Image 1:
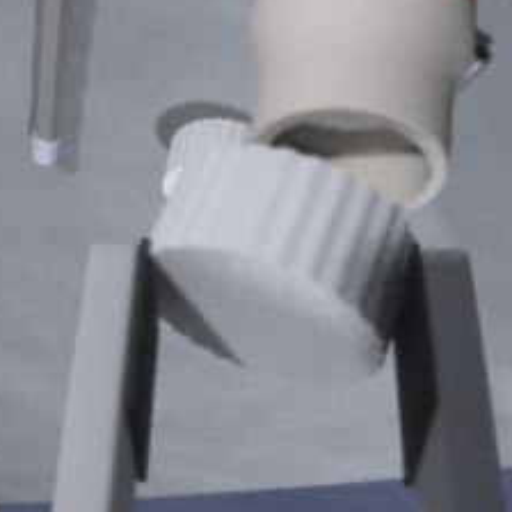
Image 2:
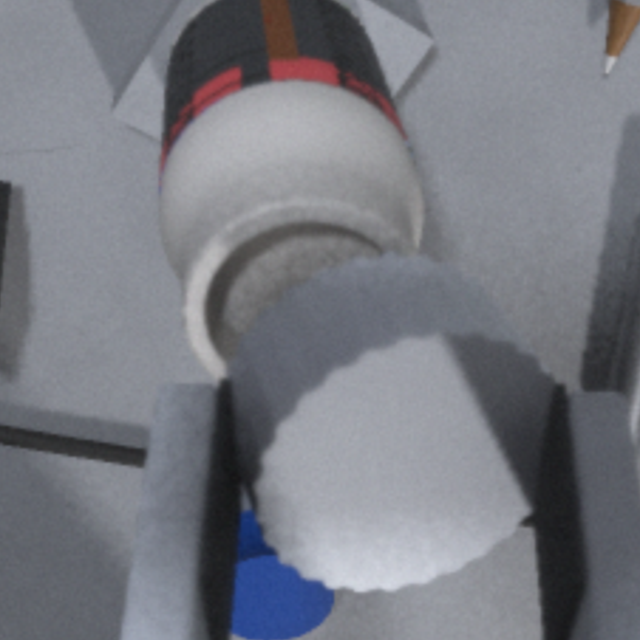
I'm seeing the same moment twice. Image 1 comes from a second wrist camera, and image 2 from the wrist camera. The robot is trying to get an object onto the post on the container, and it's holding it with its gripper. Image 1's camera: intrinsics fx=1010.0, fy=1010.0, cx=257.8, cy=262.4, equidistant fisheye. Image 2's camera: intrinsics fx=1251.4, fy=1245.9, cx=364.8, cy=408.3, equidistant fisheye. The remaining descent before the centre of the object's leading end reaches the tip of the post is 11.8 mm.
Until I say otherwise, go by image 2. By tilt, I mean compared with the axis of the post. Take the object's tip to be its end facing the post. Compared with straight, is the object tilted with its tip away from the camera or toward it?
It's tilted with its tip toward the camera.
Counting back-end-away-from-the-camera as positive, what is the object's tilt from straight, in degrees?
3 degrees
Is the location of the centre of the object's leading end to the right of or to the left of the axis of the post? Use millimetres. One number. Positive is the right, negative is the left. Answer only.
5.6
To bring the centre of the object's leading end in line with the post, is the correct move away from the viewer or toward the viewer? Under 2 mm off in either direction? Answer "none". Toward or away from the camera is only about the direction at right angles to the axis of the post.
toward
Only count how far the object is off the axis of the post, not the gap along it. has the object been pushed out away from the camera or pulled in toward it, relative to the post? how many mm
pushed out away from the camera, 3.6 mm
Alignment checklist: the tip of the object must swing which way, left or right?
right
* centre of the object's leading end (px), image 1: [295, 224]
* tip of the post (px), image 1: [347, 168]
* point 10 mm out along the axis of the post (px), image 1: [340, 228]
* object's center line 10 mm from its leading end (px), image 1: [271, 286]
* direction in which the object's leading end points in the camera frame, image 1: [0.33, -0.83, 0.45]
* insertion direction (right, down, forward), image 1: [0.14, -0.88, 0.46]
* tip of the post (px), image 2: [305, 311]
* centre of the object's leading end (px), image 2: [369, 386]
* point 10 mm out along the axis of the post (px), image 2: [312, 359]
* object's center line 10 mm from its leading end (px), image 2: [398, 440]
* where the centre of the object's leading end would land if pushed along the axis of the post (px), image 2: [357, 328]
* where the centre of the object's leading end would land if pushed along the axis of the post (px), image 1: [305, 151]
